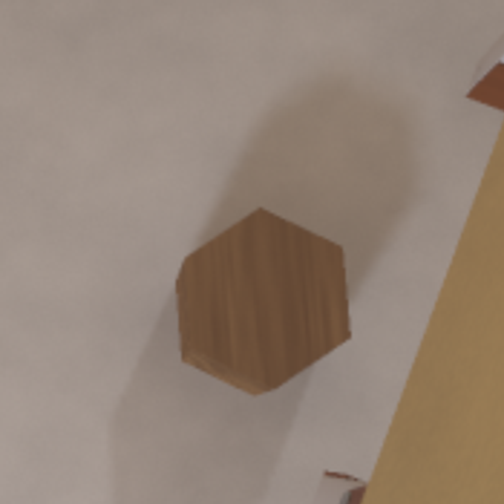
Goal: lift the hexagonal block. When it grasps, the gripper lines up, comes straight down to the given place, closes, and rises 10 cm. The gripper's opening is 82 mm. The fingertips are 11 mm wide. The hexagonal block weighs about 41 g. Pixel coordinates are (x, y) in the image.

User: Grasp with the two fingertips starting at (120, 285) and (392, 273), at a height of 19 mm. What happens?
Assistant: It's held firmly, and lifts cleanly.
